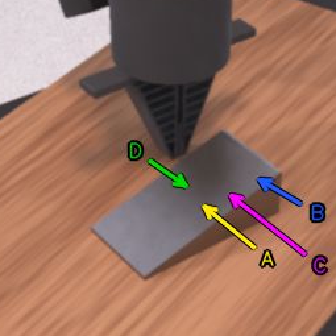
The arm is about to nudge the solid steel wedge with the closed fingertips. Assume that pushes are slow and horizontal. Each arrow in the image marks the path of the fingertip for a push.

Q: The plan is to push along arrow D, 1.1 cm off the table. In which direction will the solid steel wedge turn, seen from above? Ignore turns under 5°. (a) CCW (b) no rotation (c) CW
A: b

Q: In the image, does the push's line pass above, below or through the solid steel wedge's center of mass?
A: Through it

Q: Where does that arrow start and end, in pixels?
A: From (150, 160) to (185, 185)
